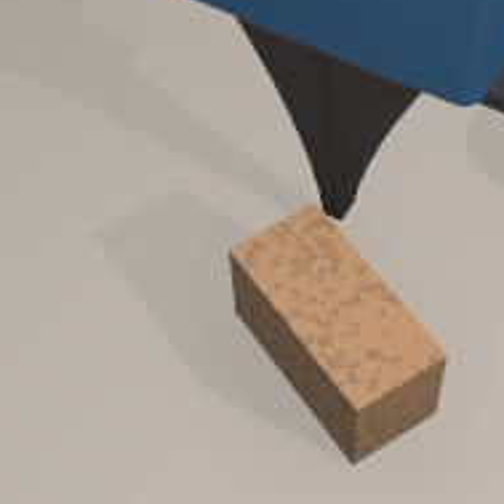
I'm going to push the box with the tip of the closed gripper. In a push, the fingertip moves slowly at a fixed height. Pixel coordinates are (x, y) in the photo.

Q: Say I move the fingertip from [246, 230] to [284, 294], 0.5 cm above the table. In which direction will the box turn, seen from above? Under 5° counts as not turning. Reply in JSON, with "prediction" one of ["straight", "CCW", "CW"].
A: {"prediction": "straight"}
